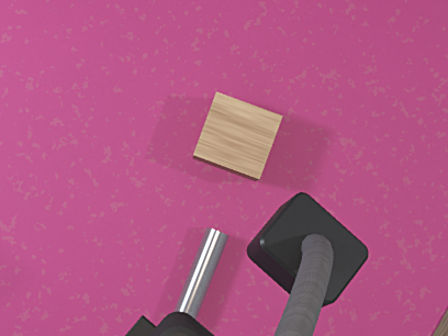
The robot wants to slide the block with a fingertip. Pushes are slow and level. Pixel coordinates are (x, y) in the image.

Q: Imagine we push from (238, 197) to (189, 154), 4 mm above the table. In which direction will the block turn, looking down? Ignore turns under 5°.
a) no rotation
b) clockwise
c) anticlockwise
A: b
